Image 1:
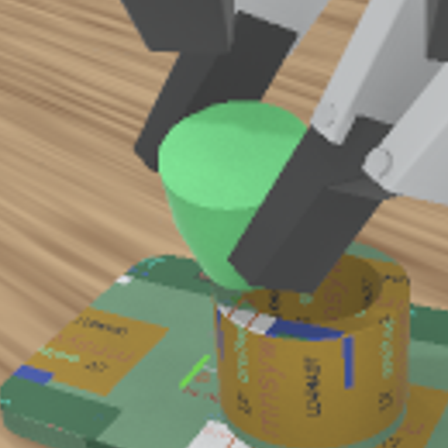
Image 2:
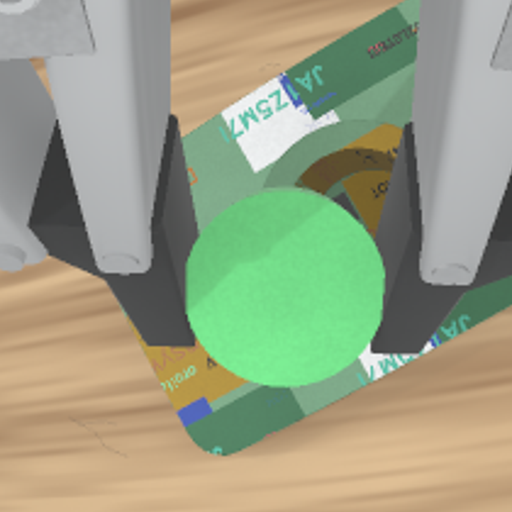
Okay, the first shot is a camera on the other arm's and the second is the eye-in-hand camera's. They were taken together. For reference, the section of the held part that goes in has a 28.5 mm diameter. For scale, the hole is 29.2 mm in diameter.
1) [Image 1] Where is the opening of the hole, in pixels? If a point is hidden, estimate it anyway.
(311, 283)
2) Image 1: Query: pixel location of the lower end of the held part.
(250, 251)
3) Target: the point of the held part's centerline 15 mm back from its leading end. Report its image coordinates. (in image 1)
(242, 201)
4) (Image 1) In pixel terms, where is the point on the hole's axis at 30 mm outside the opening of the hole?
(309, 151)
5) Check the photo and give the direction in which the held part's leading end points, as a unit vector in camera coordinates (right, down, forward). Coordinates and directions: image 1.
[0.04, 0.81, 0.58]
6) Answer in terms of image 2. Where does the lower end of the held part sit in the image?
(286, 253)
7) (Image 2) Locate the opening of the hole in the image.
(357, 222)
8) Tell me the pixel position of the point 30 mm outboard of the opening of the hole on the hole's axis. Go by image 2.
(329, 207)
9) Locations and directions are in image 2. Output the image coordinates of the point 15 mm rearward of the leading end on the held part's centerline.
(285, 271)
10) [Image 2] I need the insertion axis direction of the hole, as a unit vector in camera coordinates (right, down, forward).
[0.23, -0.06, 0.97]
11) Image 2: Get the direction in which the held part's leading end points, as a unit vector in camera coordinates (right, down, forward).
[0.00, -0.30, 0.95]
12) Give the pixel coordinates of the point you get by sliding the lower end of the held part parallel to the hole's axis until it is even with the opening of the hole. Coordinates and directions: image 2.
(291, 253)
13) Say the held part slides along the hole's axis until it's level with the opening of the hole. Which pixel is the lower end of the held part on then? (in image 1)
(250, 267)
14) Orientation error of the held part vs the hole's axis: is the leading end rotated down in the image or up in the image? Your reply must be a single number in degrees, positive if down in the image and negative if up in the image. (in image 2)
-14
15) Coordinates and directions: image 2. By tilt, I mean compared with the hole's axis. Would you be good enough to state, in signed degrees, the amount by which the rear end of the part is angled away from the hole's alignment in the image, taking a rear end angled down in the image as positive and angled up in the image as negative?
+14°
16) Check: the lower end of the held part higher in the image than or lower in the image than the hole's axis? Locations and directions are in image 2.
lower
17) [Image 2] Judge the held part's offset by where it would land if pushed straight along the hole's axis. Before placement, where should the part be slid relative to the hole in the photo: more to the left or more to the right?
It should be slid more to the right.
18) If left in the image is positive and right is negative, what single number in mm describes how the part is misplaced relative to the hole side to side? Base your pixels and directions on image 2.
+13 mm
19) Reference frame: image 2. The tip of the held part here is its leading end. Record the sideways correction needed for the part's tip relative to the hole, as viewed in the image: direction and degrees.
Right, 13°
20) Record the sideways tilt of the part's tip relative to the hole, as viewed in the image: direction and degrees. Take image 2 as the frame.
Left, 13°
